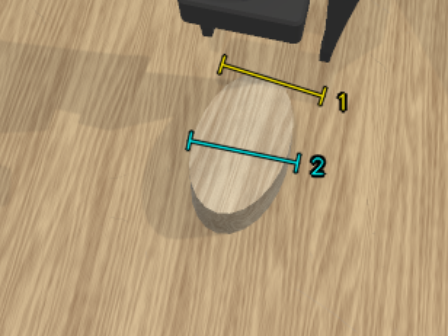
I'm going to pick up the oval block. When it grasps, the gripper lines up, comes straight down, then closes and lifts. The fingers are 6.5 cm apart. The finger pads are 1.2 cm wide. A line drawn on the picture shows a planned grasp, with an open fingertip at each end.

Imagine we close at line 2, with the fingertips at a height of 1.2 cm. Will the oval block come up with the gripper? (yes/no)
yes
